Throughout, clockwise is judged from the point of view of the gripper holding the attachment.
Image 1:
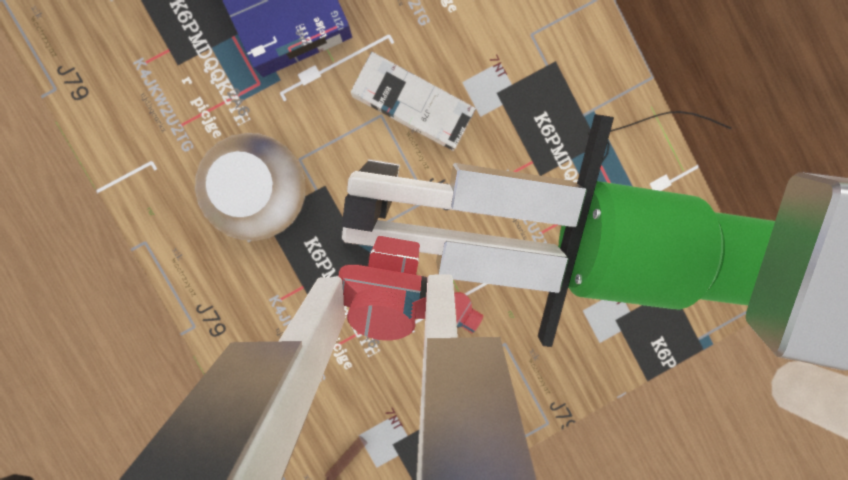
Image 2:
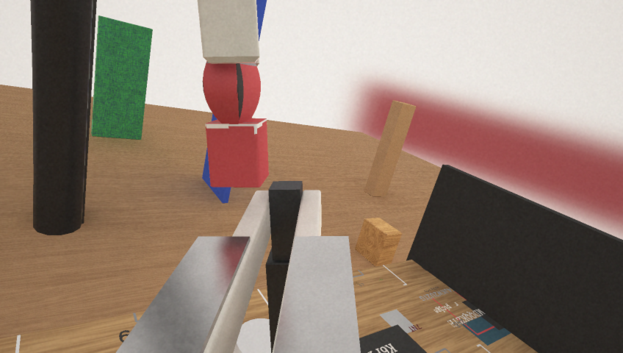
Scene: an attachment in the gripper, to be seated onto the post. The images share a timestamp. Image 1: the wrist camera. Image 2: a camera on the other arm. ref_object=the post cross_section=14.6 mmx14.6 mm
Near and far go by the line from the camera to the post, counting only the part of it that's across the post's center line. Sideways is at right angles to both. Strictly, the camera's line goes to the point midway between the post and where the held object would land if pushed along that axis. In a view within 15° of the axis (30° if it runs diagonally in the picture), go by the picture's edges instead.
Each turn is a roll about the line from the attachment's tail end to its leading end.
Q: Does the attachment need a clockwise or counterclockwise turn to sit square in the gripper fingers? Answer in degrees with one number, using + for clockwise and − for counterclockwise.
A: -12
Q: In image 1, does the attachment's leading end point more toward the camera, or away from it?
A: Away
